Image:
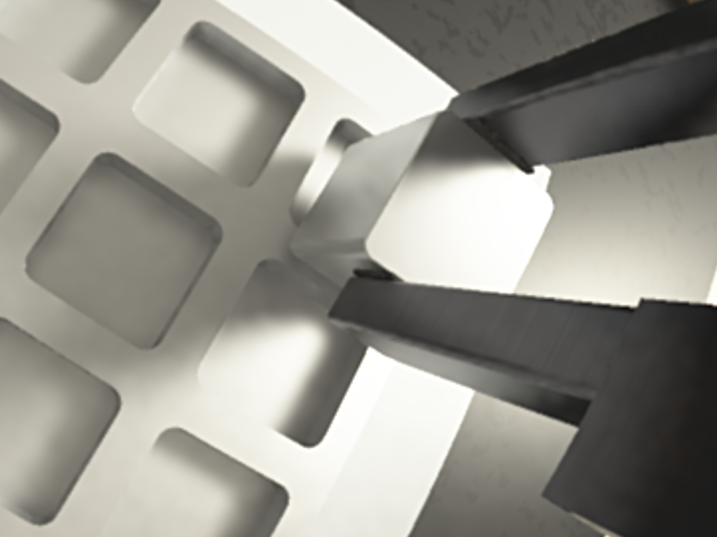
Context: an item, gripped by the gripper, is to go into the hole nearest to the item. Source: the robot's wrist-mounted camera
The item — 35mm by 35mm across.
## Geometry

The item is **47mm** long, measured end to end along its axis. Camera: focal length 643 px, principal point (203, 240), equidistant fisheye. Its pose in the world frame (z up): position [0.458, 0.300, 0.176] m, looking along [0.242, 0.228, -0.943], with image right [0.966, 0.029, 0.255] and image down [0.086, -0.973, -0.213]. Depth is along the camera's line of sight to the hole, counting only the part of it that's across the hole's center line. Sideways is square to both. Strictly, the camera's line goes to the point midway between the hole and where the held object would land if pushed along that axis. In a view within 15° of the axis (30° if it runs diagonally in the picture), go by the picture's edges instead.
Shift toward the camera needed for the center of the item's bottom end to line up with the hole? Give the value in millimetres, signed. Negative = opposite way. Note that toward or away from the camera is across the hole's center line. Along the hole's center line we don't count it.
-6
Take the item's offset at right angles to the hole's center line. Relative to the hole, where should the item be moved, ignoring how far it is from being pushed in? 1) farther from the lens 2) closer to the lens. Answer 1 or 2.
1
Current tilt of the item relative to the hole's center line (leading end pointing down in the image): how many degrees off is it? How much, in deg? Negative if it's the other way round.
-8
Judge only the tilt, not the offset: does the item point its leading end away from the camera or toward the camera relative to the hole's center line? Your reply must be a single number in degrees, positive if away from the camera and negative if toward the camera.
10
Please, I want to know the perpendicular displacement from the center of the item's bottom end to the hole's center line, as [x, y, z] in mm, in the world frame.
[2.1, 9.6, 0.0]
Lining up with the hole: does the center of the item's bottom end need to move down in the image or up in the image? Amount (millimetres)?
up, 7 mm
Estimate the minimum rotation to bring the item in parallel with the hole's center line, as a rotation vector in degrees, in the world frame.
[-12, 5, 0]
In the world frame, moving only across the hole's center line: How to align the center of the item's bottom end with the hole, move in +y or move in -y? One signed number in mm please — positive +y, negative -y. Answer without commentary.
10
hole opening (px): (369, 200)
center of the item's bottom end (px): (371, 229)
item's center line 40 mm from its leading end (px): (449, 225)
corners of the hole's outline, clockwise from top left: (341, 111), (442, 186), (395, 294), (283, 217)
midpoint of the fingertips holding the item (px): (424, 223)
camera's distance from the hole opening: 18.0 cm
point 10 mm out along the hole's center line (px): (387, 190)
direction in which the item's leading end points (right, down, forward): [-0.17, 0.01, 0.99]
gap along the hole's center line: 4 mm
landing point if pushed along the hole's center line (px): (363, 233)
